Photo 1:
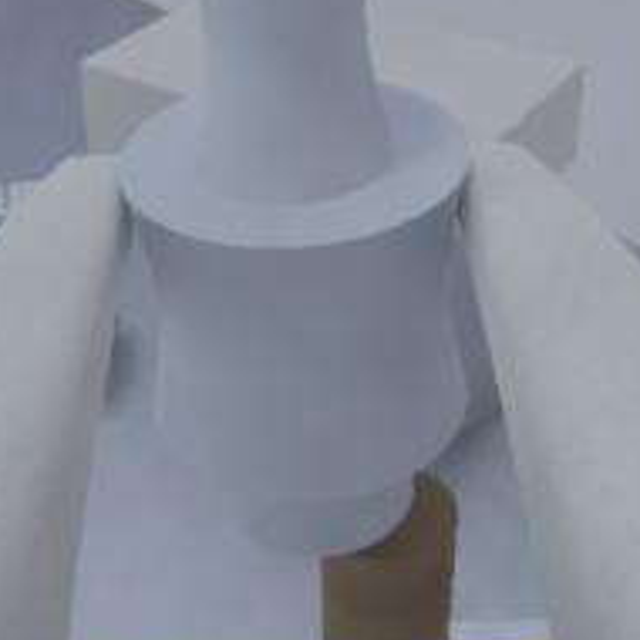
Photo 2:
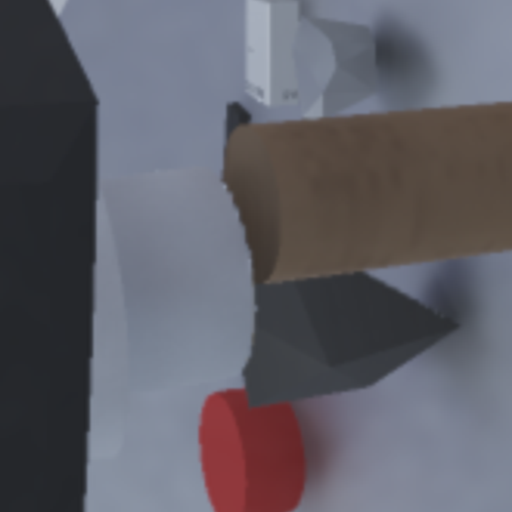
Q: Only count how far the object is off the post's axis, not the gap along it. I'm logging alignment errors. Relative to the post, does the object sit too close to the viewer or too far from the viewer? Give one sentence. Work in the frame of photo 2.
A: It sits too far from the viewer.
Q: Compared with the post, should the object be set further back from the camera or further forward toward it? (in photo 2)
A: Further forward
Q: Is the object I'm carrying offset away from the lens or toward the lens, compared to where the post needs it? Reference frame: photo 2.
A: It's offset away from the lens.
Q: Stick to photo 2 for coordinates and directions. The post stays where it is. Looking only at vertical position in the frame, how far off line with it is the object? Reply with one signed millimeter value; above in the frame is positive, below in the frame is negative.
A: -6 mm
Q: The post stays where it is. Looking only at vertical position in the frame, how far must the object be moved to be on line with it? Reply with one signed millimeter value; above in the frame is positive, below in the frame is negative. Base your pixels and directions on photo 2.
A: +6 mm
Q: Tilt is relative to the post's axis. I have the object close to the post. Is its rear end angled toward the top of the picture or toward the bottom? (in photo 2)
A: Bottom
